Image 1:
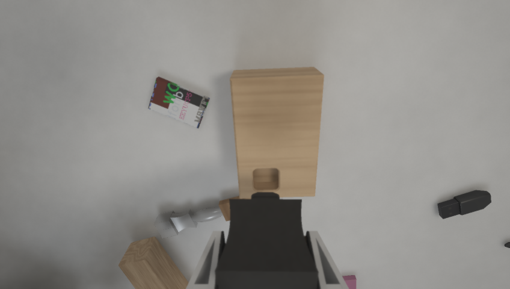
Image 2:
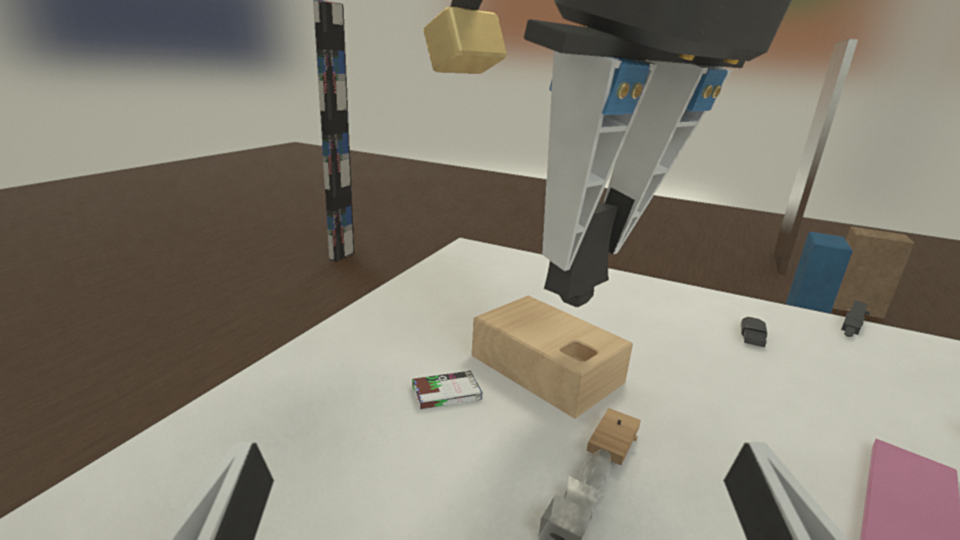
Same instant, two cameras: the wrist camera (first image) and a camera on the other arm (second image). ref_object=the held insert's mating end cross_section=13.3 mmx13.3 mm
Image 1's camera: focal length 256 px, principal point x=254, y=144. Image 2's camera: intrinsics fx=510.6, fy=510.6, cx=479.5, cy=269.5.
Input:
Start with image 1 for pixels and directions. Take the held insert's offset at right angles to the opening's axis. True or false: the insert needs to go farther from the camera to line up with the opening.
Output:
True
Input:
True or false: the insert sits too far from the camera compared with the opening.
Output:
False
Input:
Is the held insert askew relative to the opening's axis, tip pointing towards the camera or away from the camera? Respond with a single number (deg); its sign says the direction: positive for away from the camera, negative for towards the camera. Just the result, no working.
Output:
2
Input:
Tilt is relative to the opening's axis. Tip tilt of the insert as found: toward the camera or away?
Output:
As found, the tip is tilted 2° away from the camera.
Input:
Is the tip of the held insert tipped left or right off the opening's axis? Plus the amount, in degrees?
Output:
Right, 1°
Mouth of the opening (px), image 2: x=578, y=350
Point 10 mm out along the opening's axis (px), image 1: x=266, y=190
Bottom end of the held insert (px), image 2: x=575, y=302
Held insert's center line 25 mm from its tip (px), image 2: x=579, y=254
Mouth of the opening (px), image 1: x=266, y=180
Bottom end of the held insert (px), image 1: x=265, y=199
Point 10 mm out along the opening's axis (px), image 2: x=581, y=332
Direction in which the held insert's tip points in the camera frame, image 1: [0.03, -0.41, 0.91]
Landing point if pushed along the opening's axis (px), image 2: x=568, y=346
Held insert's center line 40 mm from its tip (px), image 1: x=266, y=269
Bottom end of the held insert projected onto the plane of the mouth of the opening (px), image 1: x=263, y=172
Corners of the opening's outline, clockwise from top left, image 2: x=557, y=349, x=575, y=339, x=600, y=351, x=582, y=361
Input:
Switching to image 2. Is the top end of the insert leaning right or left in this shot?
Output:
Left.
